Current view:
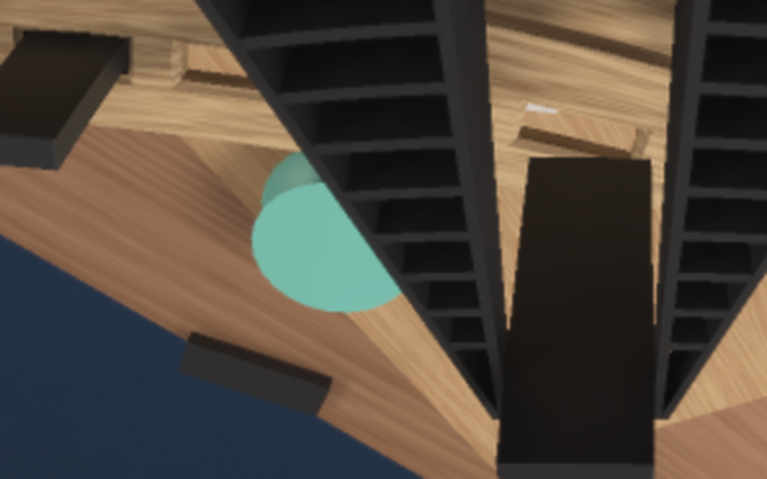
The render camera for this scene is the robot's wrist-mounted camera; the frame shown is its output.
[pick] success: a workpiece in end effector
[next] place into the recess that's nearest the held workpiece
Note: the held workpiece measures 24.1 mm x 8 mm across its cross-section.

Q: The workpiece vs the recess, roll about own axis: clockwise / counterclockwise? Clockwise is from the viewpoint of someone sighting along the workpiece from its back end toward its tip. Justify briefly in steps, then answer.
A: Across its tip, its midline runs from (532, 171) to (648, 172)
Matched to the recess, that would run from (534, 159) to (645, 184)
So it's rolled about 16° counterclockwise
So: counterclockwise

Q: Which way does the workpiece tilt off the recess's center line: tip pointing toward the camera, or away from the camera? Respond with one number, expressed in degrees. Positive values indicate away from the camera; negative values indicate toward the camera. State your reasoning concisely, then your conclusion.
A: If it were straight, the workpiece would be seen about 35° from end-on
It's seen about 37° from end-on
Its back end leans 37 - 35 = 2° away from the camera, so its tip points toward the camera
So: -2

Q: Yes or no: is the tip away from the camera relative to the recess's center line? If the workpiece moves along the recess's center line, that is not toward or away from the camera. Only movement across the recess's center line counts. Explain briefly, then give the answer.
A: Tip at (590, 171), recess at (579, 137)
Gap along the axis ≈ 22.5 mm
Pushed straight in, it lands at (594, 113)
Its miss has a component of 24.3 px toward the camera
Scale that way ≈ 3.74 px/mm
Offset = 24.3 / 3.74 = 6.5 mm
So: no
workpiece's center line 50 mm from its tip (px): (581, 350)
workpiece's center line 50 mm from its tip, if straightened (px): (579, 343)
